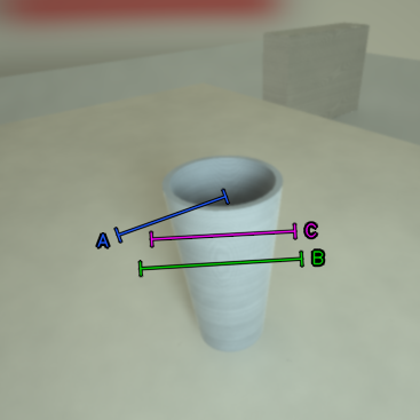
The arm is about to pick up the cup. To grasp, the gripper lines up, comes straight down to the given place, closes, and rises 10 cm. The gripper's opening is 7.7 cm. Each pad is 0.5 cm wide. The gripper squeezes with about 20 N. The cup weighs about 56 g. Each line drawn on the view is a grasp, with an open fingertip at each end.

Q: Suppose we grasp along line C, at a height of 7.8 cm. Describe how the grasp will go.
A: It's held firmly, and lifts cleanly.
